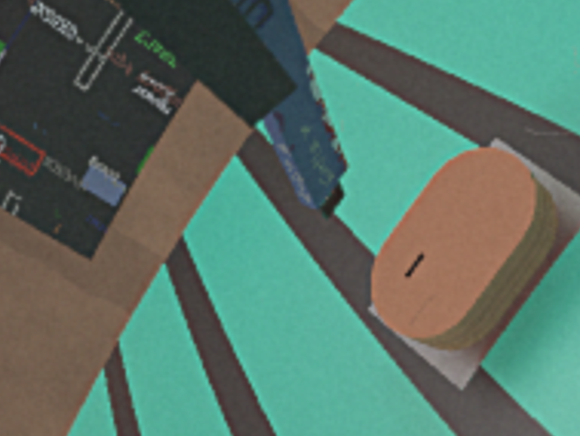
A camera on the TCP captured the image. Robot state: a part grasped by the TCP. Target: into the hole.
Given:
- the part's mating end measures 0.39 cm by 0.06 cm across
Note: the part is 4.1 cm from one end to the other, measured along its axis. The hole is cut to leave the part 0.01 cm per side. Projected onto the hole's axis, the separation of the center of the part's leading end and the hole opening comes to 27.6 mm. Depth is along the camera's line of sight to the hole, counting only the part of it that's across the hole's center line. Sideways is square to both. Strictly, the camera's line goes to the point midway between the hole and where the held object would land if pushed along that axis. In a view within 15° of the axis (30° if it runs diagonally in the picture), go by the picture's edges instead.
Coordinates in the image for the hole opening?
[414, 265]
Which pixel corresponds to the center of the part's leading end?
[334, 207]
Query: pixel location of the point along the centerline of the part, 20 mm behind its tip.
[289, 101]
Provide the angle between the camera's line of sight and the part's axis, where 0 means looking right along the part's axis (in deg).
37.8
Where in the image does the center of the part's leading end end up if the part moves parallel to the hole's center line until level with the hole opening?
[433, 266]
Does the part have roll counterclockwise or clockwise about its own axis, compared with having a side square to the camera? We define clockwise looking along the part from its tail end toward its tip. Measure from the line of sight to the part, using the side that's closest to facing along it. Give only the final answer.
counterclockwise
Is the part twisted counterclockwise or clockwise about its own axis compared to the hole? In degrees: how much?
Hard to tell from this view: somewhere between 14.0 deg clockwise and 19.0 deg counterclockwise. I'd look again from closer, or from another side.
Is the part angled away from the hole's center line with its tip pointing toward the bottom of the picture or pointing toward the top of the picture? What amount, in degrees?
19.7 deg down
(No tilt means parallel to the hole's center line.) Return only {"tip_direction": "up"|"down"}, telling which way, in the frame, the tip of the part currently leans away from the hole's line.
{"tip_direction": "down"}
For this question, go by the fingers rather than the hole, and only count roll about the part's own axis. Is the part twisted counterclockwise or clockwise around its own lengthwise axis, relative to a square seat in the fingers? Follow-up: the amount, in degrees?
Can't tell exactly from this view: somewhere between 16.0 deg counterclockwise and 49.0 deg counterclockwise. A closer look or another angle would help.
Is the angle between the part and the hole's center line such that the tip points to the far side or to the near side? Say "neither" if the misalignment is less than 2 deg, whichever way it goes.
far side
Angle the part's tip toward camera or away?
toward
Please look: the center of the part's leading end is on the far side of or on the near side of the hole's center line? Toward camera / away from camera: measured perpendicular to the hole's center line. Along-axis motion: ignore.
near side
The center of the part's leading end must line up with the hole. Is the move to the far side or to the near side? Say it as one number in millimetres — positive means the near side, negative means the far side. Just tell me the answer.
-3
